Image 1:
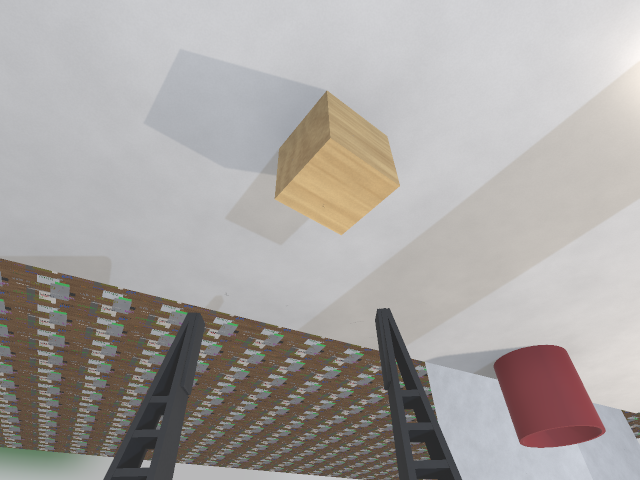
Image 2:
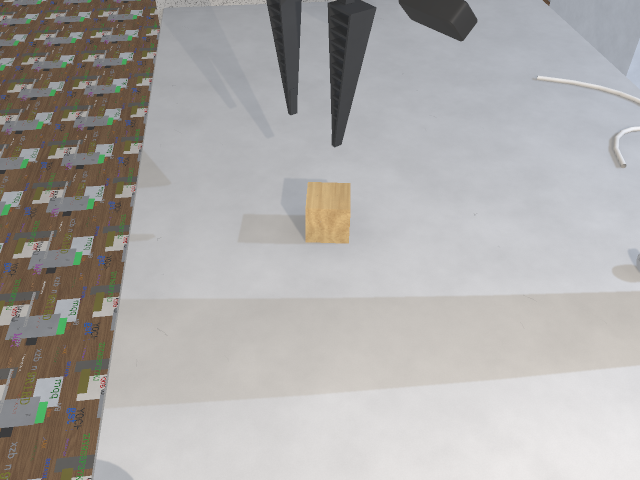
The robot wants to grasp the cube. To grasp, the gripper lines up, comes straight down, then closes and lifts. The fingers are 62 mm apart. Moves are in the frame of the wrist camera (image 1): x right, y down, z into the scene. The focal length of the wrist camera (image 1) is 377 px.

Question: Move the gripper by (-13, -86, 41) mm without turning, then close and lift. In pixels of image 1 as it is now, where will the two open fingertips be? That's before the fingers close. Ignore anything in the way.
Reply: (203, 116) and (335, 114)

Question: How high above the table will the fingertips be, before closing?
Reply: 15 mm

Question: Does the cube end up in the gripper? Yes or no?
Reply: No

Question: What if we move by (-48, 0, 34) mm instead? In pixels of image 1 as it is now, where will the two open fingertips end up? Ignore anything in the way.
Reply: (118, 302) and (256, 299)

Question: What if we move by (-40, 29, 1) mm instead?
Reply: (94, 397) and (266, 392)

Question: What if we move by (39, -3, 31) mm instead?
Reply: (314, 297) and (454, 293)

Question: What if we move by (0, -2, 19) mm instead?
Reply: (217, 302) and (369, 299)
